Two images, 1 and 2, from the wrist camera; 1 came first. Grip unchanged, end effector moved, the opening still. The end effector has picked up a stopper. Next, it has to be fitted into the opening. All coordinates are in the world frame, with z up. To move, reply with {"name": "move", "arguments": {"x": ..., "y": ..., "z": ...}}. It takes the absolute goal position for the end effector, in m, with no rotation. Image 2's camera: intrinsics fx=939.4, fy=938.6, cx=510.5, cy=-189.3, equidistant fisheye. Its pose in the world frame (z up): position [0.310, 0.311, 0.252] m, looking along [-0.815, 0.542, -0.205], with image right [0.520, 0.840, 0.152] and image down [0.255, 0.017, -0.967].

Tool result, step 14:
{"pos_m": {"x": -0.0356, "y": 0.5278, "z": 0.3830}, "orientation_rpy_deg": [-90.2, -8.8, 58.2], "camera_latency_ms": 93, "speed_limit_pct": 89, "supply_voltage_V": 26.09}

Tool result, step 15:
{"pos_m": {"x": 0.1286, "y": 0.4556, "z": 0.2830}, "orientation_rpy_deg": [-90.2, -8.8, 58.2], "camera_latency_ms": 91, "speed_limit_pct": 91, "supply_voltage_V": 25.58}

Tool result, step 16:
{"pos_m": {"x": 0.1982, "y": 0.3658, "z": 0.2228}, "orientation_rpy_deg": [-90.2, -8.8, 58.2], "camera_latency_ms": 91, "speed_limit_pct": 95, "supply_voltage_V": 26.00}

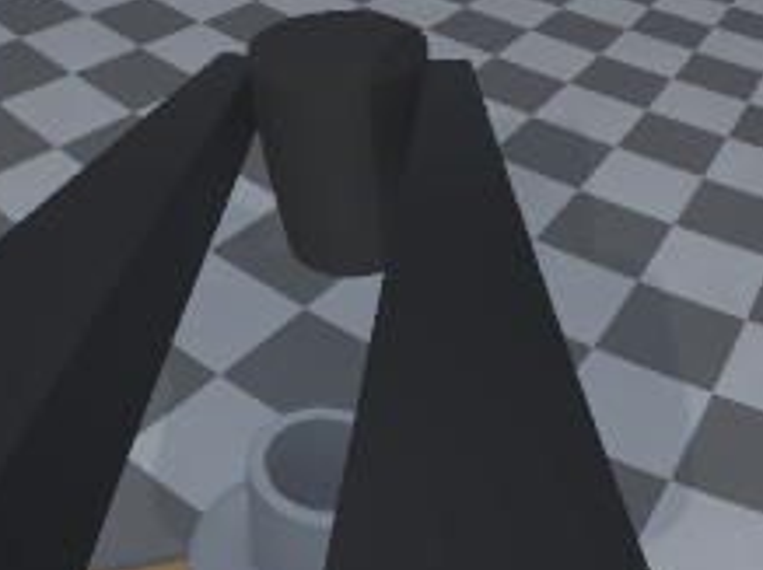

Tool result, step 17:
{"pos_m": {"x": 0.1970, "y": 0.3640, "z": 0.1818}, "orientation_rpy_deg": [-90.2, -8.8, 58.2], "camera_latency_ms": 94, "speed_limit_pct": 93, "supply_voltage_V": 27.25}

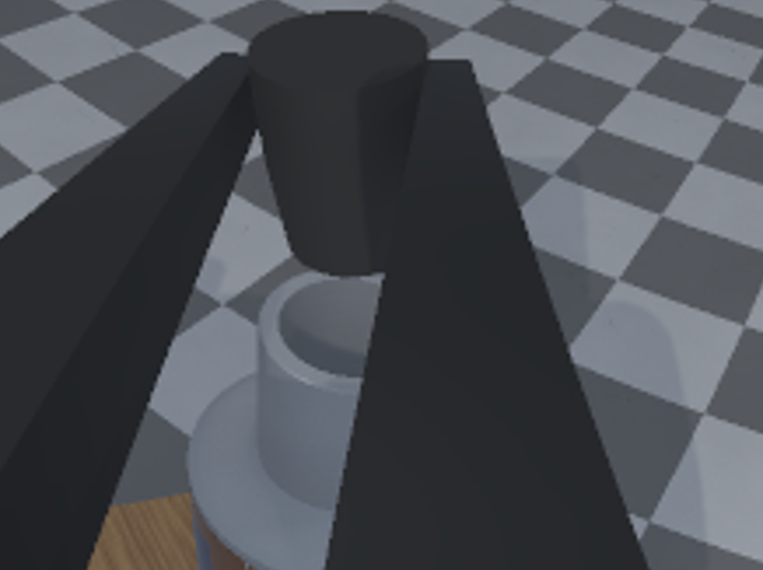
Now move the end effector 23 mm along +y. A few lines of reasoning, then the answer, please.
Now at {"x": 0.1970, "y": 0.3640, "z": 0.1818}
Move by {"x": 0.0000, "y": 0.0230, "z": 0.0000}
x: 0.1970 + 0.0000 = 0.1970
y: 0.3640 + 0.0230 = 0.3870
z: 0.1818 + 0.0000 = 0.1818
=> {"name": "move", "arguments": {"x": 0.1970, "y": 0.3870, "z": 0.1818}}
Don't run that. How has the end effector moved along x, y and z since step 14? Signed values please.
{"x": 0.2326, "y": -0.1638, "z": -0.2012}
